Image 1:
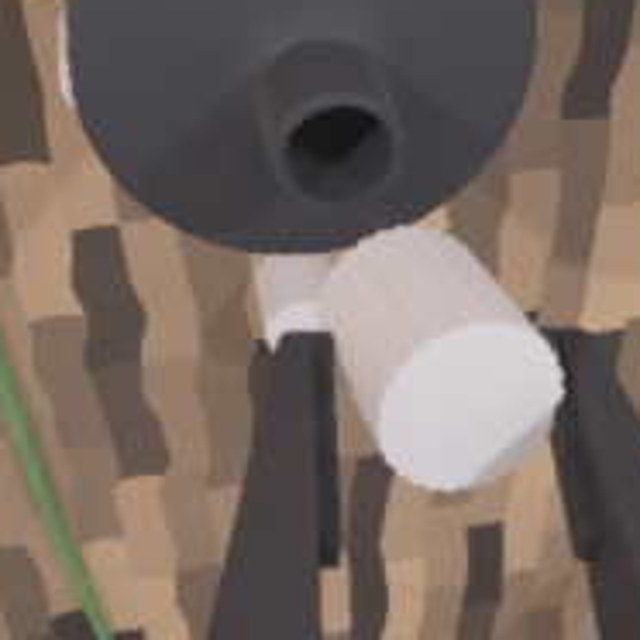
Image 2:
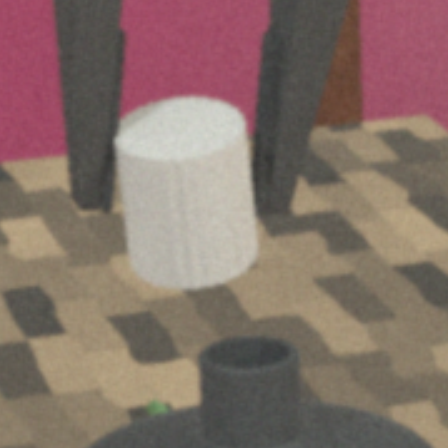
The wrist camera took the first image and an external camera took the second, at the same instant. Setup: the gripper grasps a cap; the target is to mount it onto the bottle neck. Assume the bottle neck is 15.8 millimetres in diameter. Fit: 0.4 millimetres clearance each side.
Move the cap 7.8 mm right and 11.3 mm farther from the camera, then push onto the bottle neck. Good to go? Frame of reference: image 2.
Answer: Not yet. That move goes the wrong way. Tilt the cap's tail end 3° right and 12° farther from the camera, pivoting on its leading end. Shift the cap 7.8 mm right and 11.3 mm closer to the camera. Then guide it straight on.
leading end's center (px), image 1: (400, 305)
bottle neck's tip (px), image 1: (339, 155)
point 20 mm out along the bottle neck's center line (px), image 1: (372, 261)
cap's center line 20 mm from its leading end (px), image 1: (461, 394)
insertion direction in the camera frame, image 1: [-0.22, -0.67, 0.71]
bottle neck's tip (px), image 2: (248, 352)
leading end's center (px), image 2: (194, 255)
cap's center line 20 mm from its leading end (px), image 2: (181, 144)
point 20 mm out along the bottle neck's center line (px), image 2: (243, 230)
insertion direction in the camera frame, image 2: [0.02, 0.95, 0.30]
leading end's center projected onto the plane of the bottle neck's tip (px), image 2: (197, 330)
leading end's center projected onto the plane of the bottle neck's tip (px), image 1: (379, 240)
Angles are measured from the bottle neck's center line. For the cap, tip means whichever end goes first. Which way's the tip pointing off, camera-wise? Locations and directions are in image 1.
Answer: Away from the camera.
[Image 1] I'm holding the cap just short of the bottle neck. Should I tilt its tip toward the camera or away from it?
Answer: Toward the camera.
